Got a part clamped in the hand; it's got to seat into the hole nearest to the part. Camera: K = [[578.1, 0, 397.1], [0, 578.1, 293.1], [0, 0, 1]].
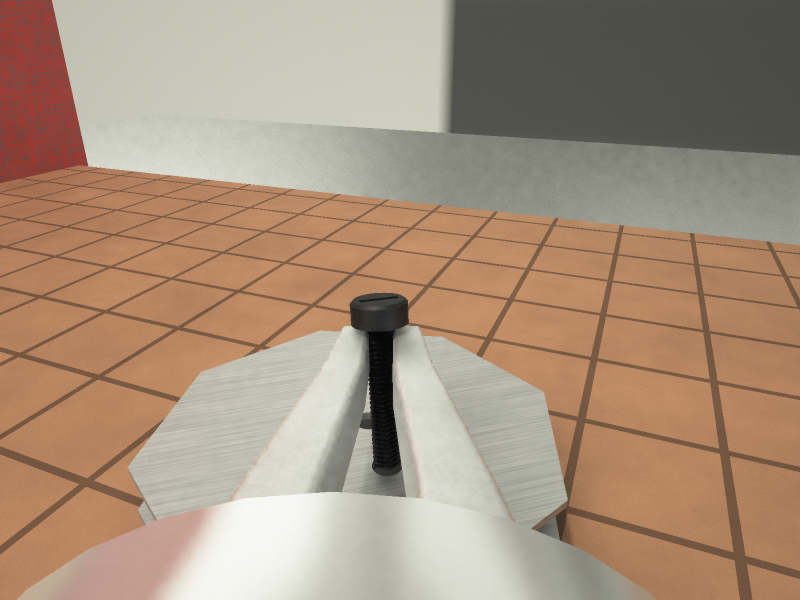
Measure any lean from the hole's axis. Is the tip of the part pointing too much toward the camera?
Yes
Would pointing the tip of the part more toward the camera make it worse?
Yes
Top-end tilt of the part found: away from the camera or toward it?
The top end is tilted 10° away from the camera.
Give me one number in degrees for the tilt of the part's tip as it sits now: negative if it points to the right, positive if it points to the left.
-2°
